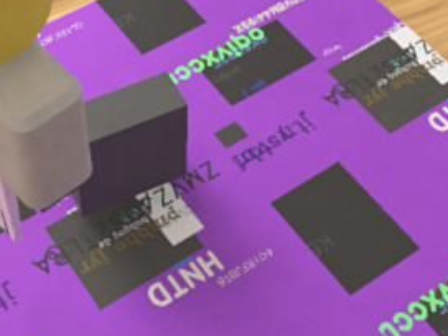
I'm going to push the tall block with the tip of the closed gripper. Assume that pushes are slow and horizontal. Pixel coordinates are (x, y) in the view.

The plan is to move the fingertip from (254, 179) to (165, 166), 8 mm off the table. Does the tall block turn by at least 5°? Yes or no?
Yes
